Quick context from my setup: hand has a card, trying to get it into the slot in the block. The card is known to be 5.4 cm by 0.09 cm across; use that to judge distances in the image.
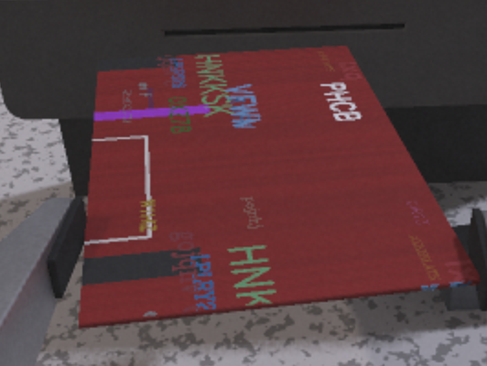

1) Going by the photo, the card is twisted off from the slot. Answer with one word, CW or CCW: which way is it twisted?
CW
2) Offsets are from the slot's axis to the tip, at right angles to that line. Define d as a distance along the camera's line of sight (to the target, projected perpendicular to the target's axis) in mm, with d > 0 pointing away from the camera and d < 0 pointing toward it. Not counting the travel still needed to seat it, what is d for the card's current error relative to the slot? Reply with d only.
2.6
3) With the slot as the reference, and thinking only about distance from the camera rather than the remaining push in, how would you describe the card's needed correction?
Closer to the camera
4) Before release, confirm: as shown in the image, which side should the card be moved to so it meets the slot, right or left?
Right
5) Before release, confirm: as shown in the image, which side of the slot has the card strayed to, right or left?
Left
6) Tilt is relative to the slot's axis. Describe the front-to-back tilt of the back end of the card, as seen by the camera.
Leaning toward the camera
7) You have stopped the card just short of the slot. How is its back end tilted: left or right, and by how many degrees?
Right, 8°
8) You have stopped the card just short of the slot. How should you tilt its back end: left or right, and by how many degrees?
Left, 8°
